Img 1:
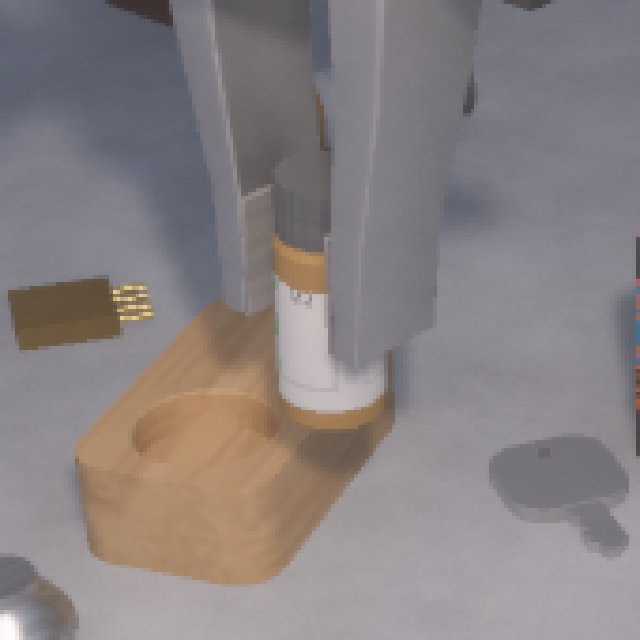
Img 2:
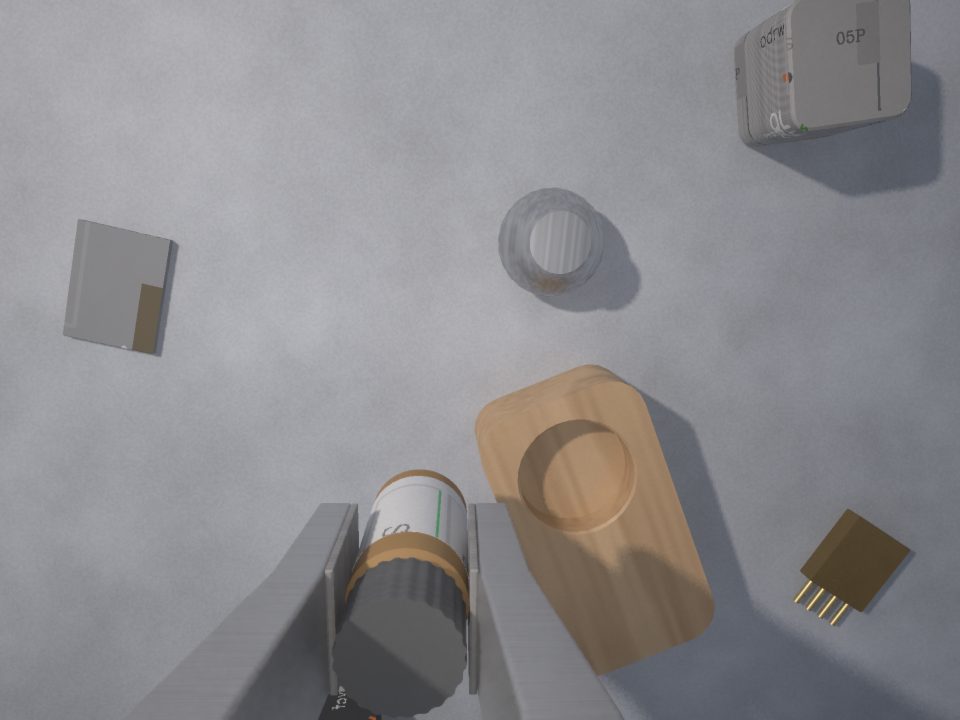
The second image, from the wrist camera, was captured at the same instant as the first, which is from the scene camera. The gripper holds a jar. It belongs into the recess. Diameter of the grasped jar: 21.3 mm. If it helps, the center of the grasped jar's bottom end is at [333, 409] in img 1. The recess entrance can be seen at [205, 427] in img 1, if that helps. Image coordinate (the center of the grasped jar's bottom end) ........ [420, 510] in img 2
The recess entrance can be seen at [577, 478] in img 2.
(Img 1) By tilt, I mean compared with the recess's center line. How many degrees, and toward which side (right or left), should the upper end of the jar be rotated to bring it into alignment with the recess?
2° to the left

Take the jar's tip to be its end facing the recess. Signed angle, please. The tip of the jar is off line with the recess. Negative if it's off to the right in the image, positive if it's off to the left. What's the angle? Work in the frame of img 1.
2°

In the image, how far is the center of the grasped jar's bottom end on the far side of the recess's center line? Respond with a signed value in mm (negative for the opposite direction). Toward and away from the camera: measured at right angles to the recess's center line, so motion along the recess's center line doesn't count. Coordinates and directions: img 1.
-31.5

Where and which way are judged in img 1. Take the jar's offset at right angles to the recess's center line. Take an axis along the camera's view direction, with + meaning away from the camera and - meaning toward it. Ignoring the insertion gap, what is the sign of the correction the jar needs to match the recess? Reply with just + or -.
+

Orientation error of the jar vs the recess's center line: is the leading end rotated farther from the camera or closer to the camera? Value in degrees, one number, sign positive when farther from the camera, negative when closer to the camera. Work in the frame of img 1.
1

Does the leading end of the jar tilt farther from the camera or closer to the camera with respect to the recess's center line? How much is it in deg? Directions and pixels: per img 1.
farther, 1°
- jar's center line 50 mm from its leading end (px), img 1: [326, 184]
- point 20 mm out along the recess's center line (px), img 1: [195, 345]
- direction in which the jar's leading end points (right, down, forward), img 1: [-0.04, 0.83, 0.56]
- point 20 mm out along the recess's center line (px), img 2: [597, 508]
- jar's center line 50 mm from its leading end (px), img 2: [400, 649]
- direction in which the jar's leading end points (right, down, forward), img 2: [-0.02, -0.20, 0.98]
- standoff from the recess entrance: 20.2 mm
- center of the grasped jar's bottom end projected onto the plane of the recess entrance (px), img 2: [421, 478]
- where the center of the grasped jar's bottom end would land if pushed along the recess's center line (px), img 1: [339, 494]
